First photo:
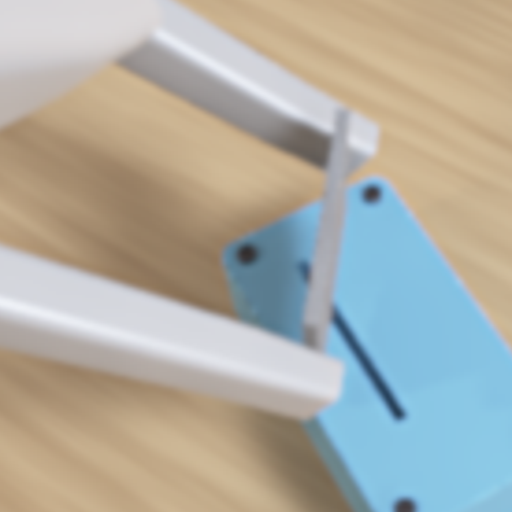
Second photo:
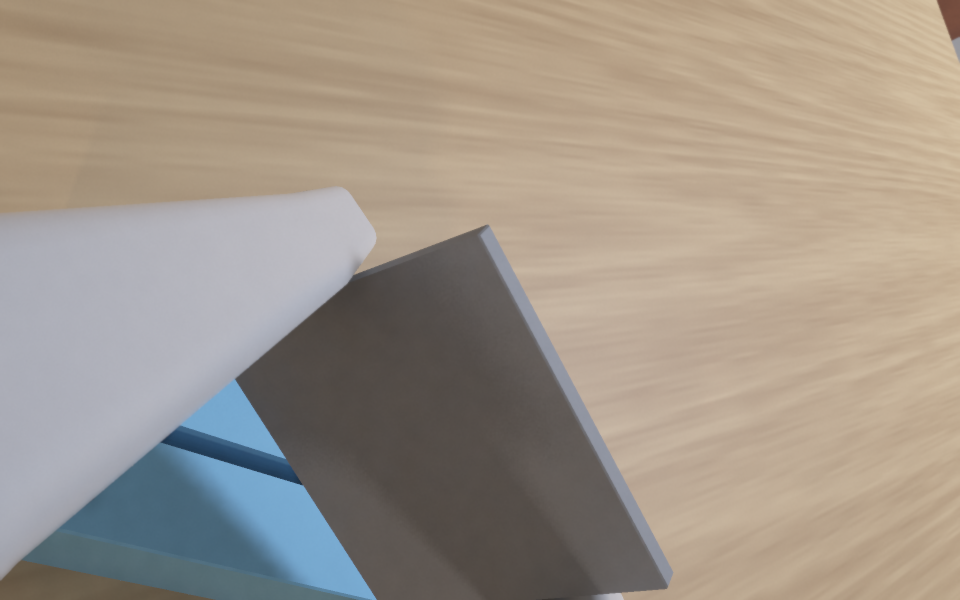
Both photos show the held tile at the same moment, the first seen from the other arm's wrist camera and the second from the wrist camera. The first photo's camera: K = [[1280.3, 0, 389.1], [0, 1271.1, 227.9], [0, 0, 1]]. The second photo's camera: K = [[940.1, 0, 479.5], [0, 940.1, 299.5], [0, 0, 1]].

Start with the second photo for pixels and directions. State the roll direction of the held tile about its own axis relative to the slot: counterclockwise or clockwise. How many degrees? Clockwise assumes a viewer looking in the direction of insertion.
Clockwise, 36°
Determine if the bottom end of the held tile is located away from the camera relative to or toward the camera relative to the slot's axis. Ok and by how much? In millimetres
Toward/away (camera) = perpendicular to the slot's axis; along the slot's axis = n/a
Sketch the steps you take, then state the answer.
The second photo: leading end at [304, 474], slot at [300, 474]
The first photo: leading end at [326, 308], slot at [349, 337]
Let g be the gap along the axis, d the offset away from the second photo's camera, and s the offset downward in the second photo
s ≈ 0.2 mm
In the second photo it looks 0.5 mm out along the axis: 0.57 g + 0.82 d = 0.5
In the first photo it looks 6.8 mm out along the axis: 0.49 g - 0.52 d - 0.7 s = 6.8
Solving: g = 8.5 mm, d = -5.3 mm
So: Toward, 5.3 mm
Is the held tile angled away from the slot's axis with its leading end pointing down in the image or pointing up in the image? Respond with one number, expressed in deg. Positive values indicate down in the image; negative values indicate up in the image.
-3
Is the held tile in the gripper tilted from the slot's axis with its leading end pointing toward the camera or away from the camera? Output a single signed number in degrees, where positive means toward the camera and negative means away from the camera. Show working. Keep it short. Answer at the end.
Leading end at [304, 474]
30 mm back along its center line: [476, 437]
If it were straight, that would be at [452, 429]
The difference has a component of 23.0 px away from the camera
At about 6.17 px/mm, that's 23.0 / 6.17 = 3.7 mm
Its back end leans asin(3.7 / 30) = 7° that way, so its leading end points toward the camera
So: 7
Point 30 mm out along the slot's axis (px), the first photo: [341, 264]
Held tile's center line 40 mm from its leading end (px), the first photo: [327, 223]
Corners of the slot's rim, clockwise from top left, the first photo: [294, 264], [305, 258], [408, 416], [396, 422]
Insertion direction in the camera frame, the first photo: [0.03, 0.56, 0.83]
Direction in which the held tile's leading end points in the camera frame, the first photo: [-0.05, 0.46, 0.89]
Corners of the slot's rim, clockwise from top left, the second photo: [153, 417], [423, 502], [421, 521], [148, 438]
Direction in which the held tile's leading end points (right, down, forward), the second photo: [-0.78, 0.25, 0.57]
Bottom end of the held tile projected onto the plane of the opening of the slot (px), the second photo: [270, 484]
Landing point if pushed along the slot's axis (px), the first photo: [328, 327]
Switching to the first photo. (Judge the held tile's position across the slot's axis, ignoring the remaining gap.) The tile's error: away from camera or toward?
Away from the camera.
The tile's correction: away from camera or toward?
Toward the camera.
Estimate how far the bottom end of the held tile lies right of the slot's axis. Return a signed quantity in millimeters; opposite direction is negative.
-4.3
